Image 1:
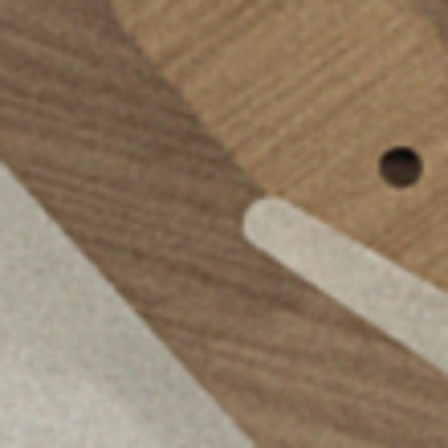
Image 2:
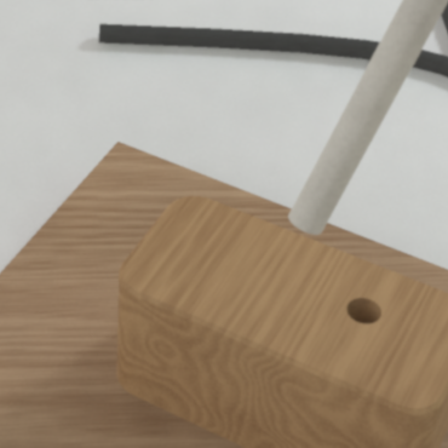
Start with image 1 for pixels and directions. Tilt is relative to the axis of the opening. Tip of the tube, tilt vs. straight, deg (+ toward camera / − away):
-9°
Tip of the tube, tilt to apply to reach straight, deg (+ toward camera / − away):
9°
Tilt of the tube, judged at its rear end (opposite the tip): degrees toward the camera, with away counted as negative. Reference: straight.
9°
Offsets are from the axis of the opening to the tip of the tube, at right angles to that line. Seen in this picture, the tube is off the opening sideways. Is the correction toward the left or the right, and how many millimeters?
Toward the right, 17.2 mm
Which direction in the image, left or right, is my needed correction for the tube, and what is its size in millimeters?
Right, 17.2 mm
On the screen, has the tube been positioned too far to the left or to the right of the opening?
It has been positioned too far to the left.
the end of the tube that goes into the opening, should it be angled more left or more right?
right
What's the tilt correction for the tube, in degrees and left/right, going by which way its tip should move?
23° right
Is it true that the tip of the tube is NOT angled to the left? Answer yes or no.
no
